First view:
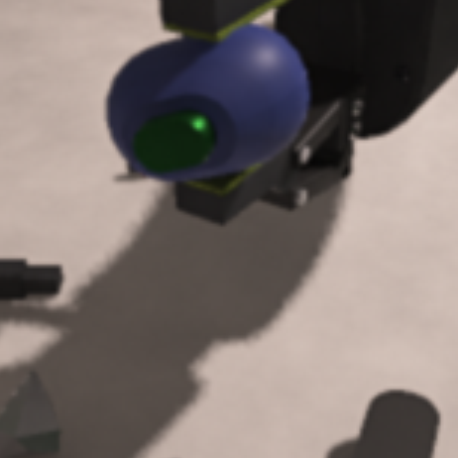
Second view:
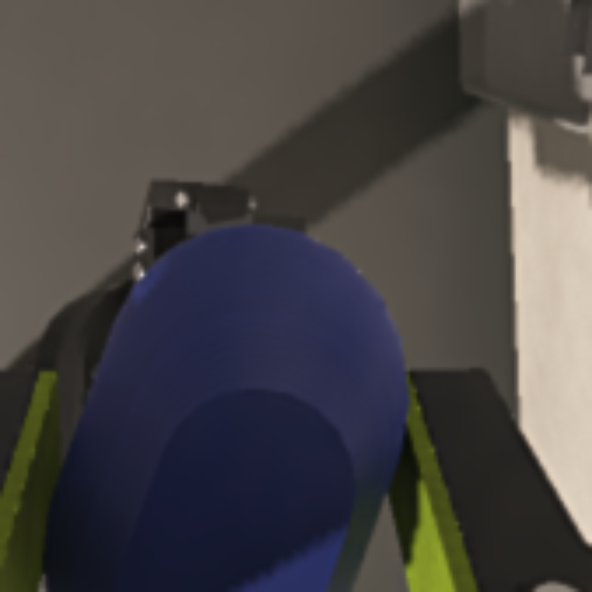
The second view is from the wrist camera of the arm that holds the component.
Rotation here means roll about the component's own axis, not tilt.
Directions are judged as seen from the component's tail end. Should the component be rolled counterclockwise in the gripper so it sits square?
yes

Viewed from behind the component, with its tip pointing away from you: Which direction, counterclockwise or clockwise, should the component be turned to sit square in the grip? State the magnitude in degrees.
counterclockwise, 20°
